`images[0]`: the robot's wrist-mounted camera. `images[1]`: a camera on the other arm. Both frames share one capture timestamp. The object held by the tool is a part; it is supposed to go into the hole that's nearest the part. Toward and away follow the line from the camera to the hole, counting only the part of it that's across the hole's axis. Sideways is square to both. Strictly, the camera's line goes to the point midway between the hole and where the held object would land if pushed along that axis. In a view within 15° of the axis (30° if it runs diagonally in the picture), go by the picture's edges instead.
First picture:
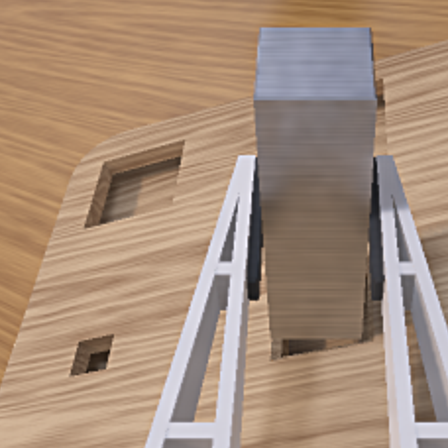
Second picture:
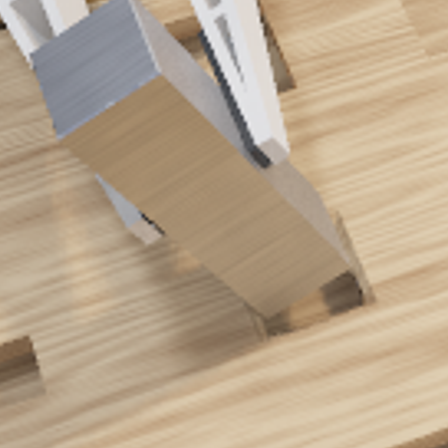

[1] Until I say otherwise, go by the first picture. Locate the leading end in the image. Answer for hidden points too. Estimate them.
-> [315, 302]
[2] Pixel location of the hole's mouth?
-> [322, 306]
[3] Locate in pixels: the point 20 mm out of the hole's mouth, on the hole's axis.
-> [289, 250]
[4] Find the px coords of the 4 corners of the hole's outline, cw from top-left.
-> [282, 280], [364, 262], [366, 335], [278, 353]
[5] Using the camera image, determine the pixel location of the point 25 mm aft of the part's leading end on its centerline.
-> [315, 227]
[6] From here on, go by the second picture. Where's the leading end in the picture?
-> [294, 256]
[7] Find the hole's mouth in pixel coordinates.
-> [300, 275]
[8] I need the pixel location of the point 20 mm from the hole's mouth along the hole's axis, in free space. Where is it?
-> [285, 213]
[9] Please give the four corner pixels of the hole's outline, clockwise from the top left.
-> [235, 252], [333, 220], [366, 299], [266, 333]
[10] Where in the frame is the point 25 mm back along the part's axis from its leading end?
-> [228, 193]
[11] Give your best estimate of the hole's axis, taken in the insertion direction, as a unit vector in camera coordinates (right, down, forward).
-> [0.03, 0.47, 0.88]
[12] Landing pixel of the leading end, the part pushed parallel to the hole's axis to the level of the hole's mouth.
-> [297, 268]
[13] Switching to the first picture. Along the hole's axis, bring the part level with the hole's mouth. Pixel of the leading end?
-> [322, 313]
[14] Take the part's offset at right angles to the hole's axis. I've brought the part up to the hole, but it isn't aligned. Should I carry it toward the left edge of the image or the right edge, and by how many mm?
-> The right edge, 0.8 mm
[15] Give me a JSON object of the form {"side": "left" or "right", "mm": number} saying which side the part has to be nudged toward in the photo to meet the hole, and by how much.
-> {"side": "right", "mm": 0.8}
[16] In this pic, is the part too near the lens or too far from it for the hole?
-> Too near
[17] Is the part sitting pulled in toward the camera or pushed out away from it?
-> Pulled in toward the camera, 1.6 mm.
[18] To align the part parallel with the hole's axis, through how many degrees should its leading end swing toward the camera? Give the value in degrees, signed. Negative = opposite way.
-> 10
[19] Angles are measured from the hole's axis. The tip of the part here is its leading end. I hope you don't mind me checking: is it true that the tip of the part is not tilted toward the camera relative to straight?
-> Yes
